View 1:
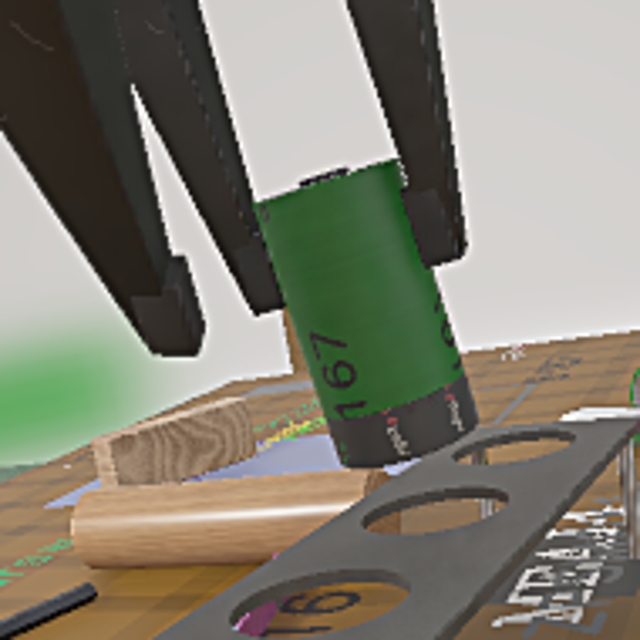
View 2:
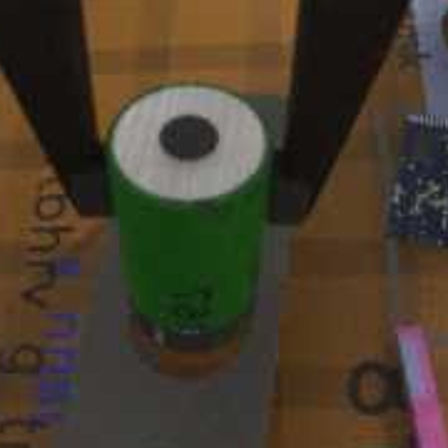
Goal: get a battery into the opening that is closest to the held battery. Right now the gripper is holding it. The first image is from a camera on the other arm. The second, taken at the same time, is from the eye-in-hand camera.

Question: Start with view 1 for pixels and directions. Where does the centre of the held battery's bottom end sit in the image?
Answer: (410, 440)

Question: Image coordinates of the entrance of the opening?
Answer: (435, 509)

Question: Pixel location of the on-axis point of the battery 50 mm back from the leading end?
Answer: (340, 227)

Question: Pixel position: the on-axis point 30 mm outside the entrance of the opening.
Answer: (412, 380)

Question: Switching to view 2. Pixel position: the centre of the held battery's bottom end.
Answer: (192, 297)

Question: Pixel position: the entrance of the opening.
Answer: (188, 321)

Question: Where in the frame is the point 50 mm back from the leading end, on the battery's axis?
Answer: (189, 174)

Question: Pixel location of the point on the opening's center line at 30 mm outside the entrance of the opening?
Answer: (173, 273)

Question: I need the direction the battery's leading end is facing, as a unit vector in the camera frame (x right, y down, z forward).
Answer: [0.00, 0.58, 0.81]

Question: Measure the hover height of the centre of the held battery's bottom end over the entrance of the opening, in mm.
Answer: 16.5 mm

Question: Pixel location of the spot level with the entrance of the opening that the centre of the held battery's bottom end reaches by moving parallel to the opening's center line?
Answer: (199, 321)

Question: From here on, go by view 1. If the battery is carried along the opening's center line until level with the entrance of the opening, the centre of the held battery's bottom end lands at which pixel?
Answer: (422, 510)

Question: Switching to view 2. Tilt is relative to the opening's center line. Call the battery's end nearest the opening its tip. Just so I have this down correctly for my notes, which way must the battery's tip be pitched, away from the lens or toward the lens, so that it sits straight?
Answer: Away

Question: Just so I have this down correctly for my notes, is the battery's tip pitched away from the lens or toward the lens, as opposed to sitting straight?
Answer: Toward

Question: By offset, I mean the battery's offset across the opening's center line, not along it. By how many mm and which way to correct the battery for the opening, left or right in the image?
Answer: 2.9 mm left

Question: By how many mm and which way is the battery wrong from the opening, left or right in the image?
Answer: 2.9 mm right
